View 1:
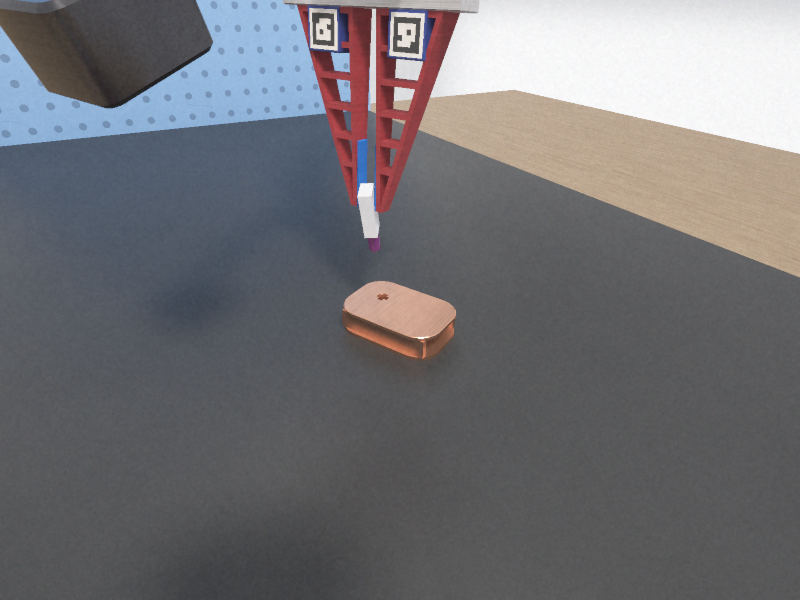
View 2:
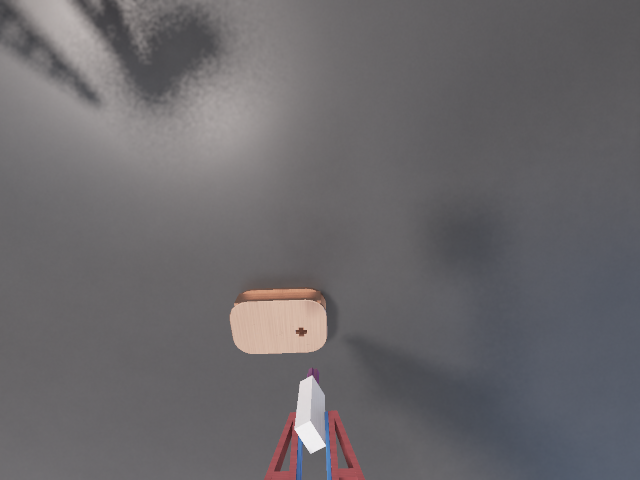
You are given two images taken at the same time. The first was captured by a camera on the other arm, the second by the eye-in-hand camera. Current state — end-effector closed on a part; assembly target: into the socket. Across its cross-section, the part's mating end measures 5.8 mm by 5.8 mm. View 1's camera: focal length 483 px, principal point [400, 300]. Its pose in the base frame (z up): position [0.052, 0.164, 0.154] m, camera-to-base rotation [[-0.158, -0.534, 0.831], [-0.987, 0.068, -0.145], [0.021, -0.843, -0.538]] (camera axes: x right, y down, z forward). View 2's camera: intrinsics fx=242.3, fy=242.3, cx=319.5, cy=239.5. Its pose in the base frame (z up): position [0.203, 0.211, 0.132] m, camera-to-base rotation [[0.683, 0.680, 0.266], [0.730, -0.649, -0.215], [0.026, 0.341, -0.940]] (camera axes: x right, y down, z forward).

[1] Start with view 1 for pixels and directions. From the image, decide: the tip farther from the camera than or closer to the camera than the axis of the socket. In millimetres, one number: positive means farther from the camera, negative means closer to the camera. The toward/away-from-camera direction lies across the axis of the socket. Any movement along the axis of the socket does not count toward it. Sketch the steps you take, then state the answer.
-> View 1: tip at [375, 249], socket at [382, 296]
View 2: tip at [313, 371], socket at [301, 332]
Let g be the gap along the axis, d the offset away from view 1's camera, and s the offset to the right in view 1
s ≈ -3.9 mm
In view 1 it looks 24.6 mm out along the axis: 0.85 g + 0.53 d = 24.6
In view 2 it looks 7.3 mm across the axis (right is positive): 0.65 d - 0.76 s = 7.3
Solving: g = 24.8 mm, d = 6.7 mm
Answer: 6.7
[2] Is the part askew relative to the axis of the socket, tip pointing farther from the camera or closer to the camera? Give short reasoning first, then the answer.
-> If it were straight, the part would be seen about 63° from end-on
It's seen about 52° from end-on
Its back end leans 63 - 52 = 11° closer to the camera, so its tip points farther from the camera
Answer: farther
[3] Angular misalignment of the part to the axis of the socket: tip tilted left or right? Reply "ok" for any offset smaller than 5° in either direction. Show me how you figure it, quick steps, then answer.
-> Tip at [375, 249]
30 mm back along its center line: [367, 201]
If it were straight, that would be at [374, 195]
The difference has a component of 7.1 px left
At about 2.05 px/mm, that's 7.1 / 2.05 = 3.5 mm
Its back end leans asin(3.5 / 30) = 7° that way, so its tip points right
Answer: right
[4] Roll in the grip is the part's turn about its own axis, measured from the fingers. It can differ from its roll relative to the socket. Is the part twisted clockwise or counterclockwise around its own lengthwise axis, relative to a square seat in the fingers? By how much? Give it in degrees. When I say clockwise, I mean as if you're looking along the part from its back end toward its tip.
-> counterclockwise, 28°
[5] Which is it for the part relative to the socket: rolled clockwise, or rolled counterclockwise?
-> counterclockwise
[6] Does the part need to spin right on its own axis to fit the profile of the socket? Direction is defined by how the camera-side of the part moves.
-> no
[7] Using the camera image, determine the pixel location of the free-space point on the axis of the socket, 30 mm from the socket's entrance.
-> [382, 246]
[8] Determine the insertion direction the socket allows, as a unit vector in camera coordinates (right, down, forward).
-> [-0.02, 0.84, 0.54]
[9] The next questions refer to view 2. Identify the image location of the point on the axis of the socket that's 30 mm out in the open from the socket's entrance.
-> [298, 375]
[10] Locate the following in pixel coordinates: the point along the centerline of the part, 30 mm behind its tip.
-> [311, 422]
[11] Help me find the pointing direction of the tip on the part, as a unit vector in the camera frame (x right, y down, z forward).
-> [0.00, -0.11, 0.99]
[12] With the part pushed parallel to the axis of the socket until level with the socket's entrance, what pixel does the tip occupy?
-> [313, 336]
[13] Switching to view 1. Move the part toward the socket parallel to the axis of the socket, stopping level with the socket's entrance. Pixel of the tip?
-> [375, 290]
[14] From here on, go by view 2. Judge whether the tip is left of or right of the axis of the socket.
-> right
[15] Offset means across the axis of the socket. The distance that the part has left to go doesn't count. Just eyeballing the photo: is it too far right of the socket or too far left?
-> It's too far right.
